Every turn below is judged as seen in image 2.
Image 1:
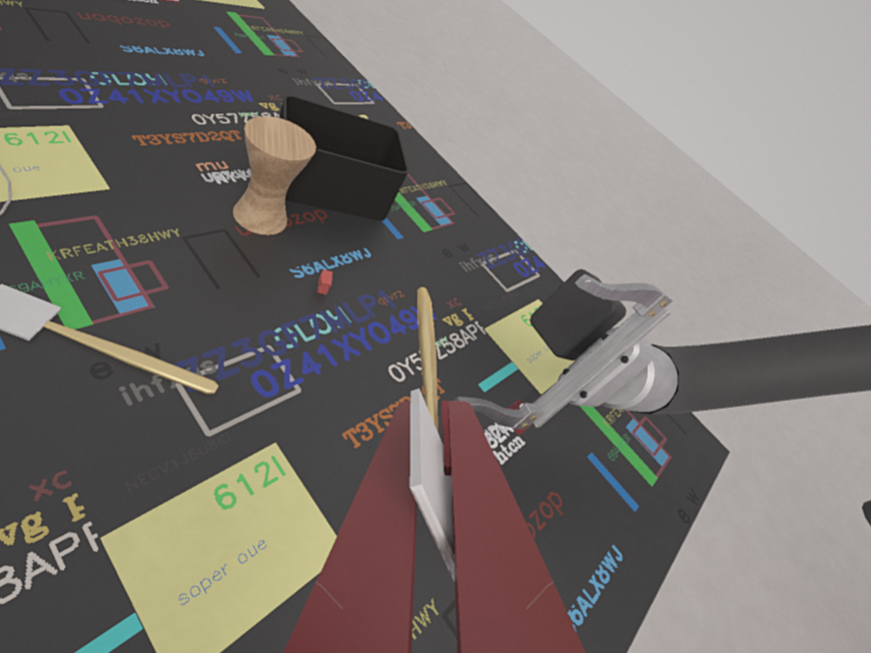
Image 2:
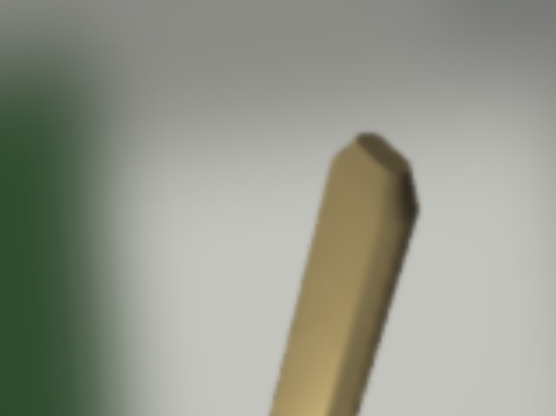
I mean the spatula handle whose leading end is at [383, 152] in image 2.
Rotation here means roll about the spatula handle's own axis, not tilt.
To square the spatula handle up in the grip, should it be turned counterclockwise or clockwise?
Counterclockwise
